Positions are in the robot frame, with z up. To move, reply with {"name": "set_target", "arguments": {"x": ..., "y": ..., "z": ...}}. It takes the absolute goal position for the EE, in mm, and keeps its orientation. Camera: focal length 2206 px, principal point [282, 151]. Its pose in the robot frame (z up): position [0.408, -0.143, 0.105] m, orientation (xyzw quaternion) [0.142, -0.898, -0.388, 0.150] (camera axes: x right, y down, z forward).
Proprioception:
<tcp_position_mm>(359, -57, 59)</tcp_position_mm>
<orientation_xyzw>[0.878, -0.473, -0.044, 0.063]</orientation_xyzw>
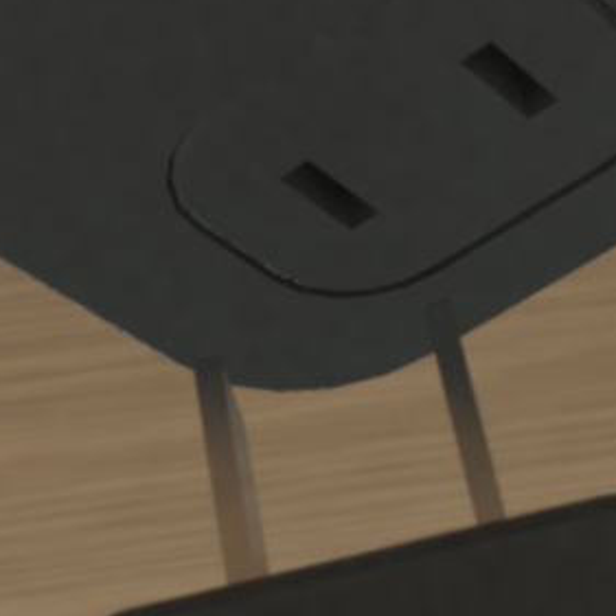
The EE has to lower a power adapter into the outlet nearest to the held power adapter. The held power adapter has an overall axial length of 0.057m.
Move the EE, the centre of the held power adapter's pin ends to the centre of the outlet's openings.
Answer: {"name": "set_target", "arguments": {"x": 355, "y": -64, "z": 48}}
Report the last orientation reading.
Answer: [0.878, -0.473, -0.044, 0.063]
